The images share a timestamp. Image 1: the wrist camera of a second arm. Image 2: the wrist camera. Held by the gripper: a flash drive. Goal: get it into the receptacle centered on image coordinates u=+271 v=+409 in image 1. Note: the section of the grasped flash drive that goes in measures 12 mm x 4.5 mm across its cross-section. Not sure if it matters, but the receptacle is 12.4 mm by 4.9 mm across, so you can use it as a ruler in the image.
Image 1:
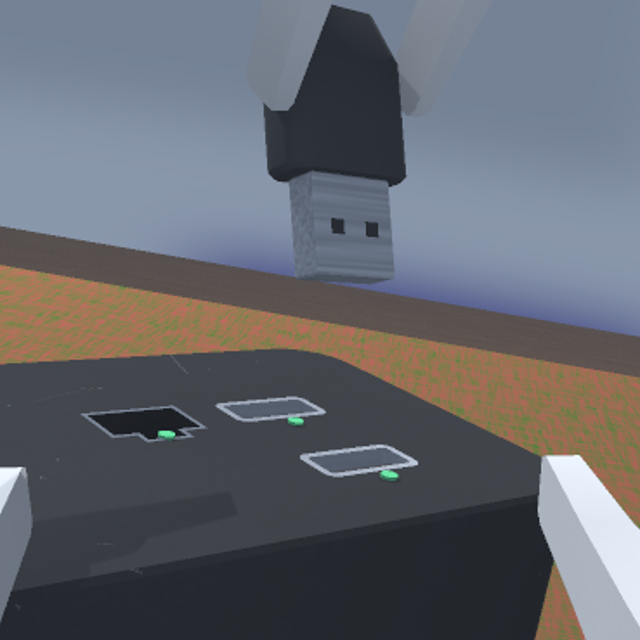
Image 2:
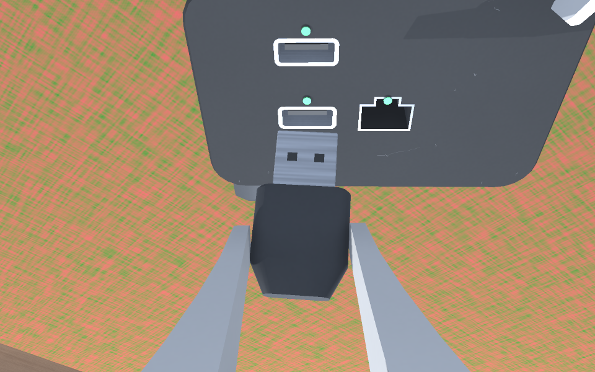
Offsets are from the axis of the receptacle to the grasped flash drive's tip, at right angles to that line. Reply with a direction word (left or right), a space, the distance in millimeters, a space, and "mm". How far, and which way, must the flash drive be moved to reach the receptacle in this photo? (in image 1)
left 7 mm

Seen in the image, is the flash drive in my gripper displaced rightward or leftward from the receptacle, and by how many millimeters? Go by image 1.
Rightward, 7 mm

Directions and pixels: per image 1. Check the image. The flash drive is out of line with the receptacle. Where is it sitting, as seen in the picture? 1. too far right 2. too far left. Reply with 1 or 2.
1

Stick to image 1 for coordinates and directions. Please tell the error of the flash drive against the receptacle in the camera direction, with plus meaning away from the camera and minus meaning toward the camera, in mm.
-9 mm

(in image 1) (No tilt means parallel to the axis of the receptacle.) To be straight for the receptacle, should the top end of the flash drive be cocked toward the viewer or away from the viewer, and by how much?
Toward the viewer, 21°

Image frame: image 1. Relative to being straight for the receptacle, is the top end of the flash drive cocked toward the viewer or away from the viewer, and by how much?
Away from the viewer, 21°

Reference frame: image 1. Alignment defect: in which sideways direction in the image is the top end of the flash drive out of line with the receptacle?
Left
